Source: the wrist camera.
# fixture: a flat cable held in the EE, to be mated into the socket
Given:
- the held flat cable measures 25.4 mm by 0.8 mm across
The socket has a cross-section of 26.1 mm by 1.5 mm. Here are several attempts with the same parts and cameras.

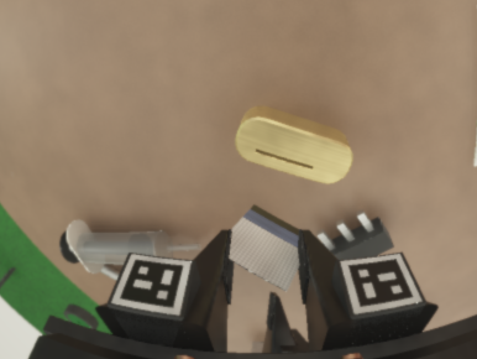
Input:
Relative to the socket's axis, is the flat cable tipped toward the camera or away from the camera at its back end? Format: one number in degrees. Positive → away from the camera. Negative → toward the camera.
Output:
-7.7
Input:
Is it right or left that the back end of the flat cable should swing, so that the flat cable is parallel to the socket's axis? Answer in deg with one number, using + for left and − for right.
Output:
-17.9
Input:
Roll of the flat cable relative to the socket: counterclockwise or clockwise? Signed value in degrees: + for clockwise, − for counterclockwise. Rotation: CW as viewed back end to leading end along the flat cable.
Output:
2.8
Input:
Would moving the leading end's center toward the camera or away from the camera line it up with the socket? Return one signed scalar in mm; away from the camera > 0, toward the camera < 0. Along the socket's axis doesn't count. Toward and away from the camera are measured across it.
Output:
-13.1
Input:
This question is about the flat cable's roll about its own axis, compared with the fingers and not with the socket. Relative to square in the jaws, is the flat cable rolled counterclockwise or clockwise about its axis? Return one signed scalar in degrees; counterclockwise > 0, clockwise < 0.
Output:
-21.9

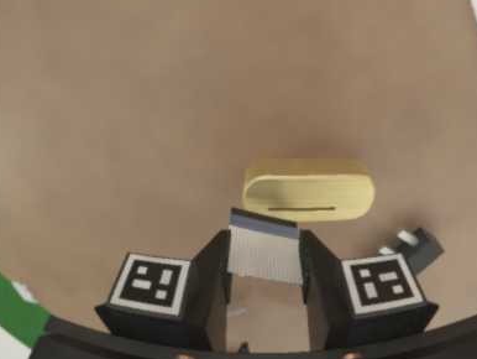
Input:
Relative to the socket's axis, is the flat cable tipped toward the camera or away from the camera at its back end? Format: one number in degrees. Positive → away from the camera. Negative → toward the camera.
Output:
3.4
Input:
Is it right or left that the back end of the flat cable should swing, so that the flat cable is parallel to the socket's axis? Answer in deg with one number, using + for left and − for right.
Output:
0.8
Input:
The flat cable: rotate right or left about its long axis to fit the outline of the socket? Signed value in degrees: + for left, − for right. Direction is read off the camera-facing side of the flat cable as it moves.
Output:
17.2
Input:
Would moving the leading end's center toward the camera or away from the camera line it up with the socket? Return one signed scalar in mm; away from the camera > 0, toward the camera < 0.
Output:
1.1
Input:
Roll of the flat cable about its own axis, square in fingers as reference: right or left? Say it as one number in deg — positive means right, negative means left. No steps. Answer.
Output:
17.2

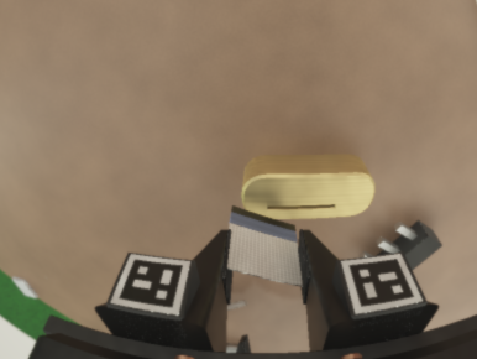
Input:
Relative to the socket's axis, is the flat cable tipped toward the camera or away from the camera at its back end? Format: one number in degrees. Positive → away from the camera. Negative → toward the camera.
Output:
-2.2
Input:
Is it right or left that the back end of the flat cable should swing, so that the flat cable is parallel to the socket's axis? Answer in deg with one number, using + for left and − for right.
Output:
0.1
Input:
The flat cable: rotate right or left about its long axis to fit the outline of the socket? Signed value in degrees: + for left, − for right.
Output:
22.3
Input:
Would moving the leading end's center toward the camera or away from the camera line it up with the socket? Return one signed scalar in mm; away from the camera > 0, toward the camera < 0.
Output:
-0.3
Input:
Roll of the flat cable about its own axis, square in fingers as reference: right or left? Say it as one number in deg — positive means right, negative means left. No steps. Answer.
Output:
22.3

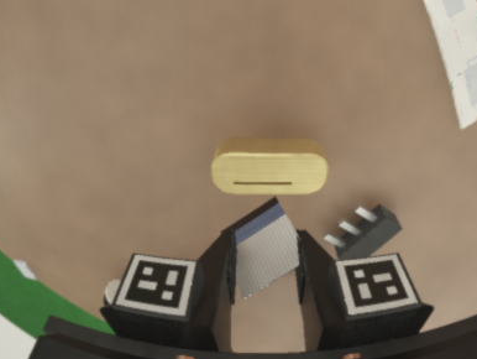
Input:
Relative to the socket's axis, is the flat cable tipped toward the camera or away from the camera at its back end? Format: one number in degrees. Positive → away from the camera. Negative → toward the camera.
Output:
3.2
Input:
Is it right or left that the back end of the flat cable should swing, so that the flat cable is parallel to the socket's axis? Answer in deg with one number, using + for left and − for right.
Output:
18.3
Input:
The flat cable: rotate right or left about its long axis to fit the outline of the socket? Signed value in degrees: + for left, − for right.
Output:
-31.4
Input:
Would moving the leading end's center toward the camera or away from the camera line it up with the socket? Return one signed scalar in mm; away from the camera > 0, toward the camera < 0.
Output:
2.6
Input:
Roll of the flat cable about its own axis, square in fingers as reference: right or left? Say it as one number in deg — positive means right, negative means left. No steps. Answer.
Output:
-30.7

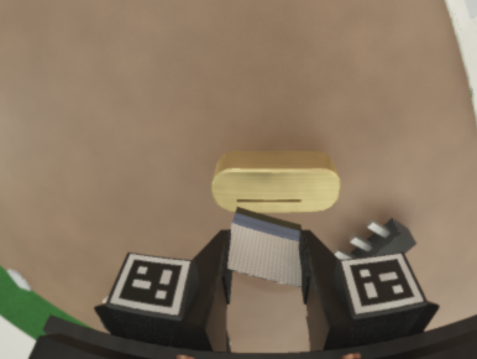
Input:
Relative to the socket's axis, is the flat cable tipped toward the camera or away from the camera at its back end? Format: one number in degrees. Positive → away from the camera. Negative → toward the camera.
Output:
-2.5
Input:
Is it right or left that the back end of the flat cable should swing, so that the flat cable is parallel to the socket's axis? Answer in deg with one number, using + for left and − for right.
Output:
-5.7
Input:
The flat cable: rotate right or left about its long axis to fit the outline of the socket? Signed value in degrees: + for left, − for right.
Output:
16.6
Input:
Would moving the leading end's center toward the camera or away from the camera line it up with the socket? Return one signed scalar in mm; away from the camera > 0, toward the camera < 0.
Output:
0.1
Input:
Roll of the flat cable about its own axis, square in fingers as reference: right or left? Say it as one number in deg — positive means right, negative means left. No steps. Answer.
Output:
16.7

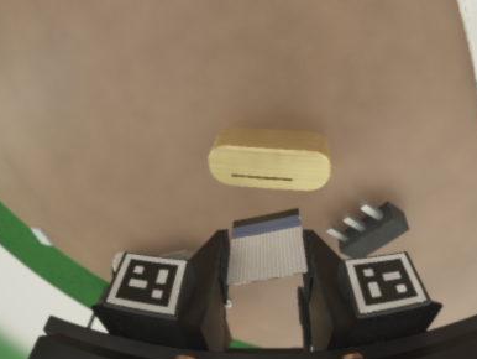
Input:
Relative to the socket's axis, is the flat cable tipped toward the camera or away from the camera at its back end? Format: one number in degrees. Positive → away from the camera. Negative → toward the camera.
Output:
-8.7
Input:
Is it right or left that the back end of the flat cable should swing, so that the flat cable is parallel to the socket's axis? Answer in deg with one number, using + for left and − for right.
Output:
5.3
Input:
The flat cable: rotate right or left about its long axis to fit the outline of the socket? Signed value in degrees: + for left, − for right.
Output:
-15.8
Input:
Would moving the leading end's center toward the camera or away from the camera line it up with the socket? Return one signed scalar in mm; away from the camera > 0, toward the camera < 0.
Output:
-0.9
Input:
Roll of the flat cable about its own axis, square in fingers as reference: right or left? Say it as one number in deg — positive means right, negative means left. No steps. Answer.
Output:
-15.8

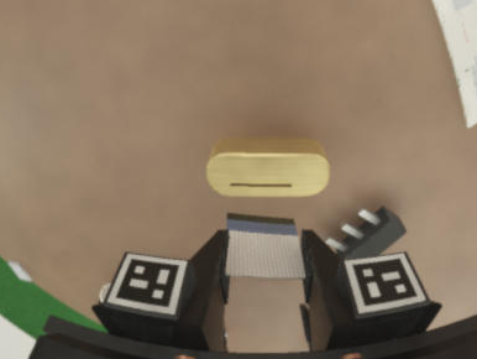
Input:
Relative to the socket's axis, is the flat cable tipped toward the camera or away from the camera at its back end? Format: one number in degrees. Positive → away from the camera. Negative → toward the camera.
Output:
-2.9
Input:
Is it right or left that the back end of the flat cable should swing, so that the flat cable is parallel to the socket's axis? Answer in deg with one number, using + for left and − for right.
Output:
4.3
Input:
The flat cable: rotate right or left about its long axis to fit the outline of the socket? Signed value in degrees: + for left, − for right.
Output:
10.0
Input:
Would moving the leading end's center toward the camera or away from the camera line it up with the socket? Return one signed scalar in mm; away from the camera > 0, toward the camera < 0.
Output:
-2.4
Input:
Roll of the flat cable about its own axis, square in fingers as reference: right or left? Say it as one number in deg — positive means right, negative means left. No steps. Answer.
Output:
9.9

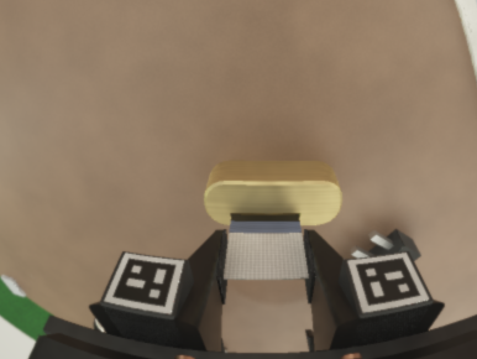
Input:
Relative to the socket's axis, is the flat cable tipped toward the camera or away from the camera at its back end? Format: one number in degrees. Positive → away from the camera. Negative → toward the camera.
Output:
0.0
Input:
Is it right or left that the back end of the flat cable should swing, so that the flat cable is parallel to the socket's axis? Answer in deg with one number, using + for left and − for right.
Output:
0.0
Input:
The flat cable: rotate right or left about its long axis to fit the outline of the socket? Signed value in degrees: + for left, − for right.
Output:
0.0
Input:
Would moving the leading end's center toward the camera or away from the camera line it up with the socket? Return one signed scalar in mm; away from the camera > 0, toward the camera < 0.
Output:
0.0
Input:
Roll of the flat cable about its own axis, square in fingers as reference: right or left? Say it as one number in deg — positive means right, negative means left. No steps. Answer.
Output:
0.0
